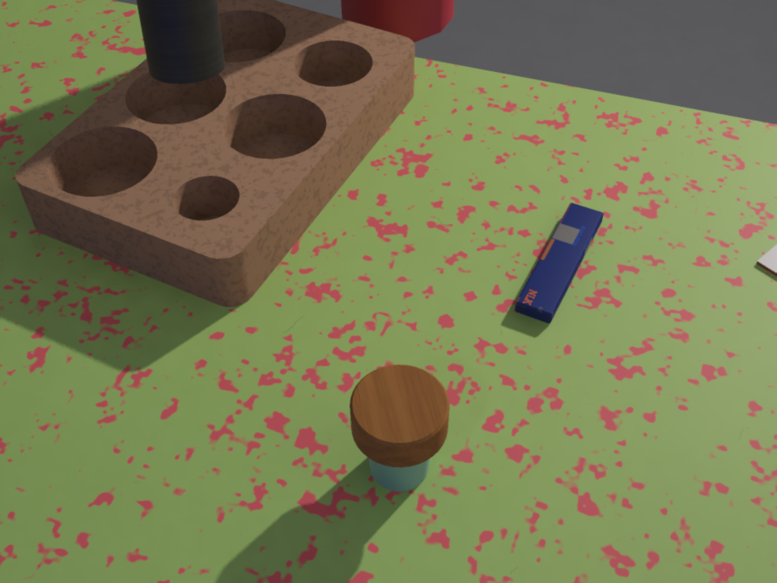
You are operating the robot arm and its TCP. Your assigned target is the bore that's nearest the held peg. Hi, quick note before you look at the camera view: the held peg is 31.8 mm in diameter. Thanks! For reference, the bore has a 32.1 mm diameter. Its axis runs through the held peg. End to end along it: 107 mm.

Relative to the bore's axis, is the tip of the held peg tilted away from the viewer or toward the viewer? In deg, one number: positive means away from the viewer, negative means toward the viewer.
-10

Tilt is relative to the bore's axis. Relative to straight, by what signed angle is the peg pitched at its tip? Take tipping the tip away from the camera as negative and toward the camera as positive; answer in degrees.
+10°

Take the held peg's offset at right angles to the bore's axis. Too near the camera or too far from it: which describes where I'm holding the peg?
Too near the camera.

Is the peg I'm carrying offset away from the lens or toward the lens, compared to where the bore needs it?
It's offset toward the lens.

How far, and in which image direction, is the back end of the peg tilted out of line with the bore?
2° to the right
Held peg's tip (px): (187, 67)
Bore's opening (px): (206, 197)
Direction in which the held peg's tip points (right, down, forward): [0.01, 0.79, 0.61]
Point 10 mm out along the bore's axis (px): (203, 182)
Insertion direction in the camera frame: [0.01, 0.67, 0.74]
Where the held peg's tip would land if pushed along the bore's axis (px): (213, 201)
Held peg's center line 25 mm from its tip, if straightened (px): (177, 15)
